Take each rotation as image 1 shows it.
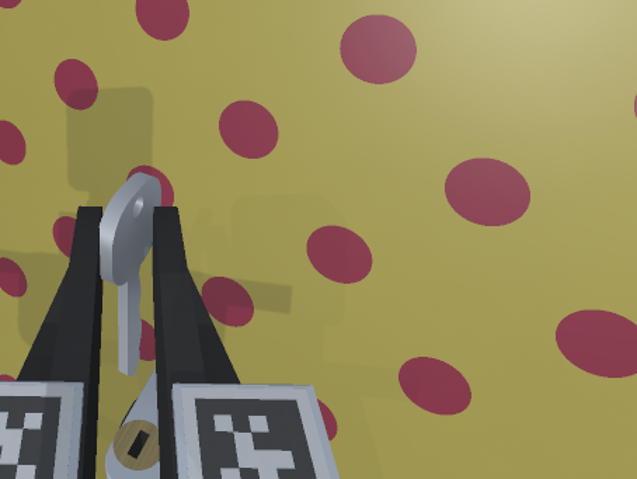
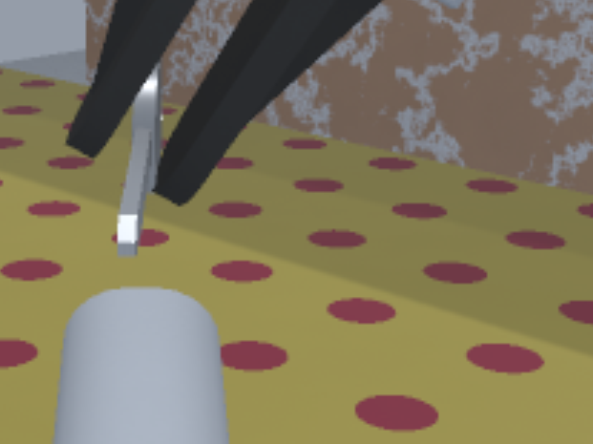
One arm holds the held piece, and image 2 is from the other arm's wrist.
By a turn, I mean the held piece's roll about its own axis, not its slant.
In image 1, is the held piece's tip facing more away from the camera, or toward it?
away
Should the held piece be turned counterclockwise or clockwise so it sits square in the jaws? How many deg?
counterclockwise, 29 degrees
